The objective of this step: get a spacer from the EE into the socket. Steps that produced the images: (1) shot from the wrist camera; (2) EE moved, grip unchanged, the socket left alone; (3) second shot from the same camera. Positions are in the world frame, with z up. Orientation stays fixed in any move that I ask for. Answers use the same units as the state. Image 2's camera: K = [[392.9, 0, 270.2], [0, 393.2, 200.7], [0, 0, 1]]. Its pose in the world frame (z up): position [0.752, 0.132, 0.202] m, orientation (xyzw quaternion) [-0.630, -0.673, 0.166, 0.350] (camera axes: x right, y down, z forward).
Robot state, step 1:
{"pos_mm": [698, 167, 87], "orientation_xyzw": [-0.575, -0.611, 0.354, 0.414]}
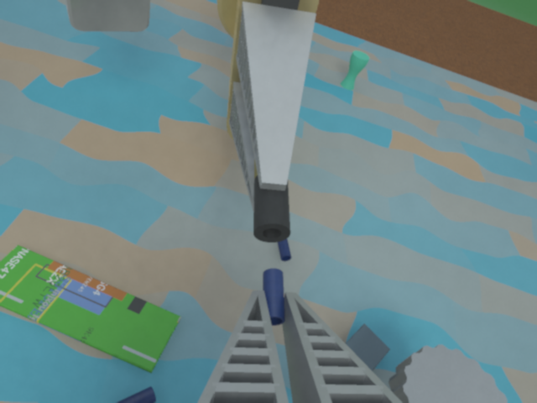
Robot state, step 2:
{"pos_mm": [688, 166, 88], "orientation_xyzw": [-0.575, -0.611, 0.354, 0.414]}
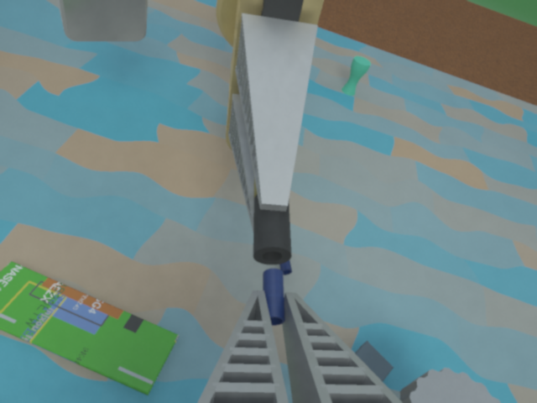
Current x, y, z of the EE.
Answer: [688, 166, 88]
